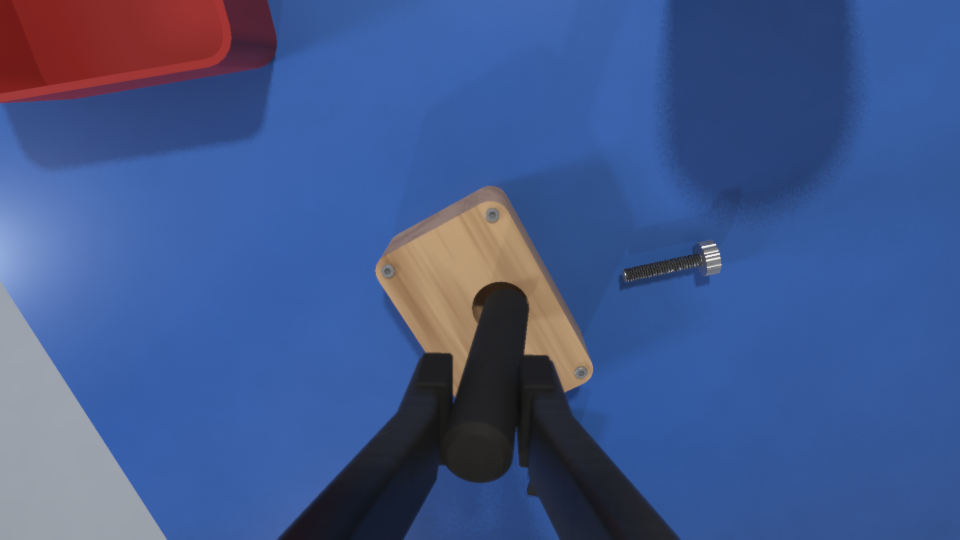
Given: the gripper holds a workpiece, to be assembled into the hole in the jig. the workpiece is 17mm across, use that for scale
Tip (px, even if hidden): x=506, y=307
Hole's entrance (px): x=500, y=308
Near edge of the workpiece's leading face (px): x=505, y=291
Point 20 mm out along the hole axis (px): x=501, y=331
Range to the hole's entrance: 21.1 cm
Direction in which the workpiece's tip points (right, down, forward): [0.13, -0.33, 0.94]
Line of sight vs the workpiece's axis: 24°
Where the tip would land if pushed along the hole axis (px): x=506, y=304
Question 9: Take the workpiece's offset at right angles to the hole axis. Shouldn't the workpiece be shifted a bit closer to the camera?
No
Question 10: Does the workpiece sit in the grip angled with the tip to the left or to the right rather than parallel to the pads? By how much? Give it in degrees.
Right, 6°
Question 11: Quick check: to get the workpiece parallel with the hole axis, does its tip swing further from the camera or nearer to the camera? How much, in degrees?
Nearer, 1°
